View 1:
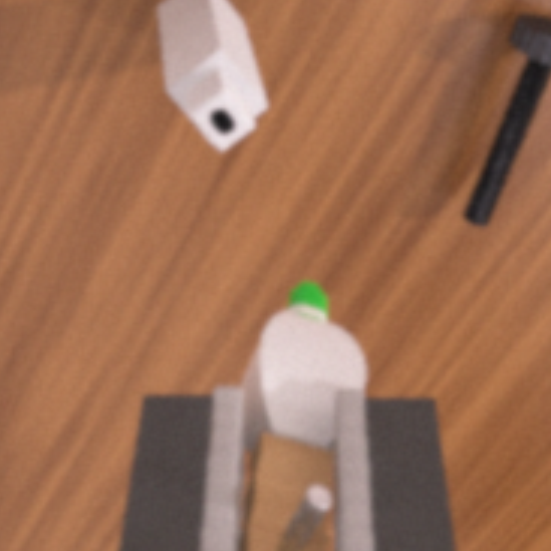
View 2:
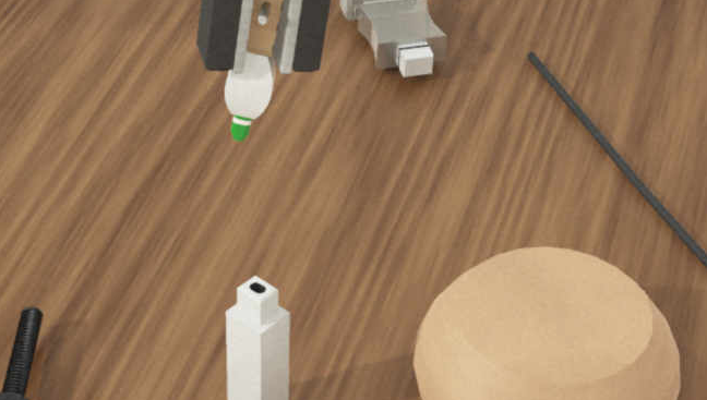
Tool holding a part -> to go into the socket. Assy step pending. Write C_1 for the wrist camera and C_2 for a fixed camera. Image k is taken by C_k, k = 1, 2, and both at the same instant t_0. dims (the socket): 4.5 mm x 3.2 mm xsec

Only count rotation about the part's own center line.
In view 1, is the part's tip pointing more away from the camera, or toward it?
Away
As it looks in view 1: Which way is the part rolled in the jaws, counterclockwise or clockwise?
Clockwise
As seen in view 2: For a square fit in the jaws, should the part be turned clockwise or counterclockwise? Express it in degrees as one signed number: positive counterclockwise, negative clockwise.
18
